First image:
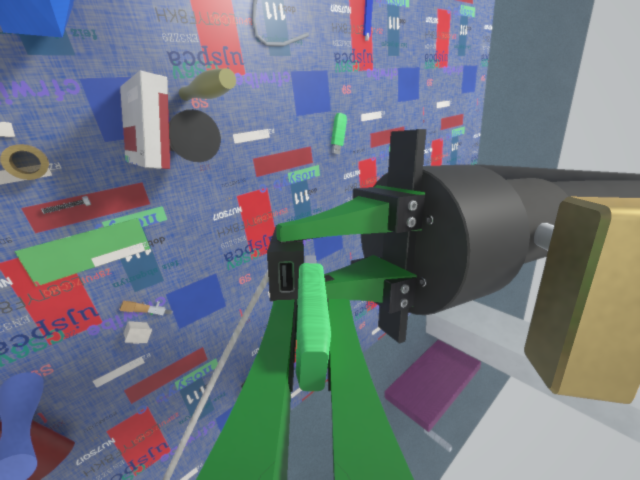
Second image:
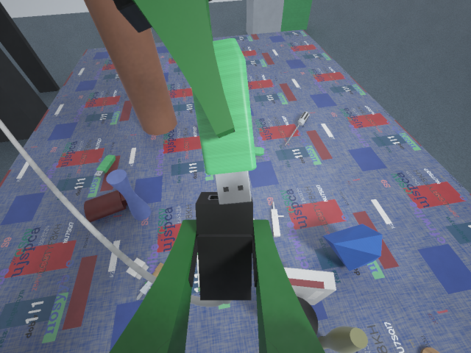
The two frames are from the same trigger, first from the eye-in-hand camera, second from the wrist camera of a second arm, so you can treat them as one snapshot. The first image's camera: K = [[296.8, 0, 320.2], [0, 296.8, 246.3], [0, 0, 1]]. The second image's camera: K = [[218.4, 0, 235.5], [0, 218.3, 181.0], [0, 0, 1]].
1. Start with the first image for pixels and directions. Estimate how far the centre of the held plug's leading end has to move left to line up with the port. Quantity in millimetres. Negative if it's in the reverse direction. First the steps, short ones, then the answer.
Tip at [309, 268], port at [286, 277]
Gap along the axis ≈ 1.9 mm
Pushed straight in, it lands at [309, 266]
Its miss has a component of 22.6 px right
Scale that way ≈ 2.41 px/mm
Offset = 22.6 / 2.41 = 9.4 mm
Answer: +9.4
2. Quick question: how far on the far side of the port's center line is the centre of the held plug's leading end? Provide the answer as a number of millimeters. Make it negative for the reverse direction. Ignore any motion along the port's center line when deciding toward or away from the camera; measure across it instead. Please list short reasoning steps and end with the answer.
The first image: tip at [309, 268], port at [286, 277]
The second image: tip at [235, 201], port at [225, 197]
Let g be the gap along the axis, d the offset away from the first image's camera, and s the offset to the right in the first image
s ≈ 9.4 mm
In the first image it looks -4.5 mm out along the axis: 0.4 g + 0.91 d - 0.08 s = -4.5
In the second image it looks -1.5 mm out along the axis: 0.94 g + 0.04 d - 0.33 s = -1.5
Solving: g = 1.9 mm, d = -5.0 mm
Answer: -5.0
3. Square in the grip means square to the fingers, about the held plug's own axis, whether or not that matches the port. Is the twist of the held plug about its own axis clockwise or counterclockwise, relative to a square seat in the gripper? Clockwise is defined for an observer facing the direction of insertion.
Clockwise
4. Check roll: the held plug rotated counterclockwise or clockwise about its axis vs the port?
Clockwise
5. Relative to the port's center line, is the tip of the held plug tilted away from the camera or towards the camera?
Towards
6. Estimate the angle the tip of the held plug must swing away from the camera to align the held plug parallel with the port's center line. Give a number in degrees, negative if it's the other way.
+7
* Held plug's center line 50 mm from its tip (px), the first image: [313, 363]
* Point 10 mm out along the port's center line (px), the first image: [285, 287]
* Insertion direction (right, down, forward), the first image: [-0.06, -0.31, 0.95]
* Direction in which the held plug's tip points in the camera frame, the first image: [-0.05, -0.42, 0.90]
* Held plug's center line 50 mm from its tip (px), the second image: [216, 54]
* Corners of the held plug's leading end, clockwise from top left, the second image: [220, 200], [251, 197], [251, 201], [219, 204]
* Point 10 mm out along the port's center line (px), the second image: [224, 174]
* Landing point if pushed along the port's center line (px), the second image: [235, 205]
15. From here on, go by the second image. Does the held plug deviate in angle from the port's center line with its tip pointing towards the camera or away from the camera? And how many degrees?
Towards, 1 degree
